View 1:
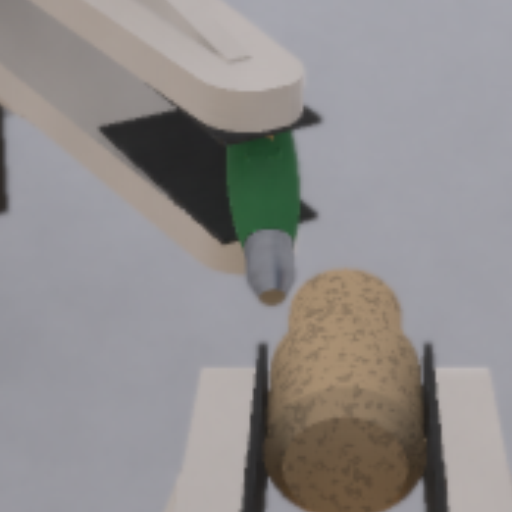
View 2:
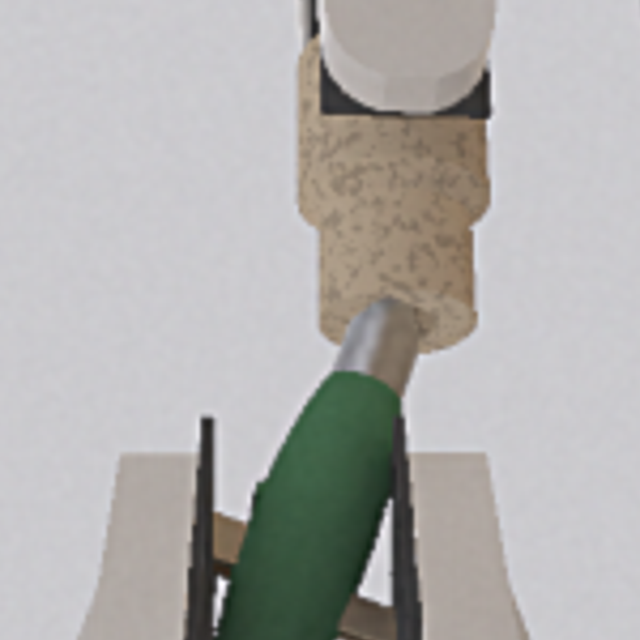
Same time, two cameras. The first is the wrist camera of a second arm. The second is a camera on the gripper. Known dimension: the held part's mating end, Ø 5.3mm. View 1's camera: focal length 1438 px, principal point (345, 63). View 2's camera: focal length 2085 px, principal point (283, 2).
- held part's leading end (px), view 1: (272, 297)
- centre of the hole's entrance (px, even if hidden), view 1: (345, 317)
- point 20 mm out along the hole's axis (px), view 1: (345, 221)
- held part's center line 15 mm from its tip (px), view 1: (264, 191)
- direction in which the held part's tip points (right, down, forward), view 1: [0.10, 0.68, -0.73]
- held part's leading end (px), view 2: (395, 308)
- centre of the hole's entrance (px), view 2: (397, 323)
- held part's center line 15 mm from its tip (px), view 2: (326, 494)
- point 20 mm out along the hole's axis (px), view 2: (405, 593)
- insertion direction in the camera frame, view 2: [0.00, -0.83, 0.55]
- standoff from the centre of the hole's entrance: 0.24 cm
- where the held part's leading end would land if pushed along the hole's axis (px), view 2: (394, 277)
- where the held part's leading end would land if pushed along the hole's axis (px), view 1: (271, 310)

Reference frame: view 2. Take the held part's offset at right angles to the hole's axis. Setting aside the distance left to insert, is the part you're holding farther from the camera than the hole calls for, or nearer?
Nearer

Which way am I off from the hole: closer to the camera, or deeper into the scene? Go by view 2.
Closer to the camera.

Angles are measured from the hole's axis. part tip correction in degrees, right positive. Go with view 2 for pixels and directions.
-18.9

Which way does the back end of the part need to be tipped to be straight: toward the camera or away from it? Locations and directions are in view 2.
The back end needs to be tipped away from the camera.

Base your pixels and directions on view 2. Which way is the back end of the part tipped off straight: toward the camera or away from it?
The back end is tipped toward the camera.
